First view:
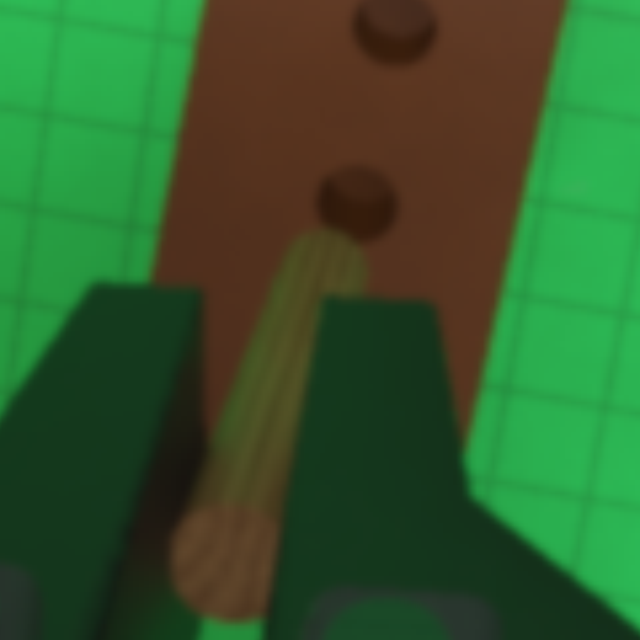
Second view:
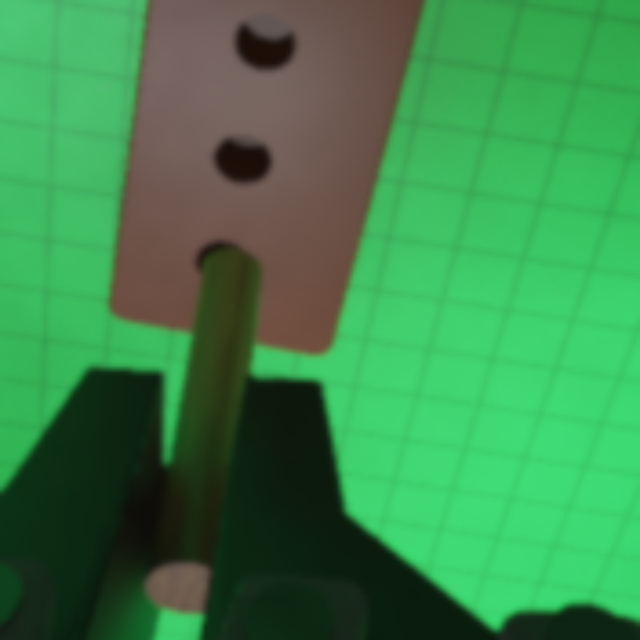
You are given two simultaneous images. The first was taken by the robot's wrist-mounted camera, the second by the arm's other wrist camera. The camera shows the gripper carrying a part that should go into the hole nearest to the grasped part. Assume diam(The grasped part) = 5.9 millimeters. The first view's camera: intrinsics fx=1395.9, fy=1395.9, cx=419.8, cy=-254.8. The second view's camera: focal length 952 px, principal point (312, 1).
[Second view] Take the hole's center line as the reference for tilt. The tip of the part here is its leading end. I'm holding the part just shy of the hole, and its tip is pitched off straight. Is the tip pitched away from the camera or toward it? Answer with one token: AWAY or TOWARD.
TOWARD
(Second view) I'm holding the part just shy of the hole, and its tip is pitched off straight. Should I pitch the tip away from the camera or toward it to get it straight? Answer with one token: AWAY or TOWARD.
AWAY
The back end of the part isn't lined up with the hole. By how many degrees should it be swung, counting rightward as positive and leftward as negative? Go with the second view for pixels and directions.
-2°
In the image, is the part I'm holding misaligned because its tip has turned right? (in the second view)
No
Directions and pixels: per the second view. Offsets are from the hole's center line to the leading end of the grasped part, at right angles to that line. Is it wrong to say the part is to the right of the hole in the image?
No
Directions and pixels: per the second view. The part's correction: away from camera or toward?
Toward the camera.
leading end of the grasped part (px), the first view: (324, 271)
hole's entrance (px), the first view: (357, 204)
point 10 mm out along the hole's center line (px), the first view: (344, 264)
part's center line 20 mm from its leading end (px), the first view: (273, 431)
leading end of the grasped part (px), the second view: (232, 271)
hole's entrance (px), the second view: (242, 159)
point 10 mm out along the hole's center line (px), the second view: (231, 215)
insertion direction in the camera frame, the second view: [0.05, -0.42, 0.91]
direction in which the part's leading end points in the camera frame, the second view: [0.03, -0.46, 0.89]
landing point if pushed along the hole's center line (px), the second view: (250, 177)
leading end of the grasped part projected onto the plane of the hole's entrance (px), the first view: (347, 176)
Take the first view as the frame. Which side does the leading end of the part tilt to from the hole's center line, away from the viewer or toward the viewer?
away
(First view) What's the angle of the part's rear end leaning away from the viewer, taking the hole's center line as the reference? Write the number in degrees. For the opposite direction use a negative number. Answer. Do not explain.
-2
